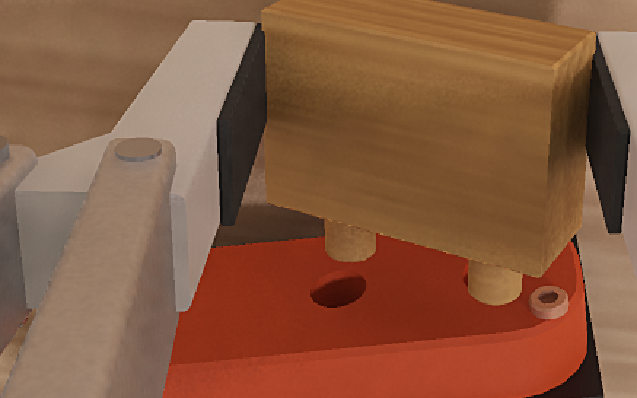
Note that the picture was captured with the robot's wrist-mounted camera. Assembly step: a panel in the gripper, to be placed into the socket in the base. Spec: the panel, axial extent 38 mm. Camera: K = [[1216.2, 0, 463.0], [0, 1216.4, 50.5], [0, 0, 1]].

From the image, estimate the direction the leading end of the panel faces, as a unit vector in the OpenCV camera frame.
[-0.03, 0.93, 0.36]
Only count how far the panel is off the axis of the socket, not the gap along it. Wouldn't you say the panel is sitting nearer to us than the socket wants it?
Yes
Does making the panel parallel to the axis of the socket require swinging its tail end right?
No
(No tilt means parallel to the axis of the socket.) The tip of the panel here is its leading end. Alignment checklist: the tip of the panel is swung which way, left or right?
left
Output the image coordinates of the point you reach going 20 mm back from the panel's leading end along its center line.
(423,143)
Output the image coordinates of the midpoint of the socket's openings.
(414,281)
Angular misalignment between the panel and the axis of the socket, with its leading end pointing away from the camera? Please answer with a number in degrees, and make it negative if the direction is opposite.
-6
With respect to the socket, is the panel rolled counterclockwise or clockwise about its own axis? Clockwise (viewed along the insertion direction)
Clockwise
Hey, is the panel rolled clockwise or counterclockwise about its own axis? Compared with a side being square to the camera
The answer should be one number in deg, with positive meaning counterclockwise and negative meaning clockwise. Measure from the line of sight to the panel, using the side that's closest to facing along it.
-27
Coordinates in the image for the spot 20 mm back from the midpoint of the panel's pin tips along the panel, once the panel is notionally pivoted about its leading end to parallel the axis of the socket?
(402,153)
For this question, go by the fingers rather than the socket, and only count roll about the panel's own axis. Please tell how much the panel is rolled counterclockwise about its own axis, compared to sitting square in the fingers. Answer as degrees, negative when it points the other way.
-27
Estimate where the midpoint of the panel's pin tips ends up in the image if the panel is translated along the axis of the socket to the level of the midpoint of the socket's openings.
(426,311)
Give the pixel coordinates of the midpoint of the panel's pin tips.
(420,271)
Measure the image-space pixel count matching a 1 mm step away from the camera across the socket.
4.2
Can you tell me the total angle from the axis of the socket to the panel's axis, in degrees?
11
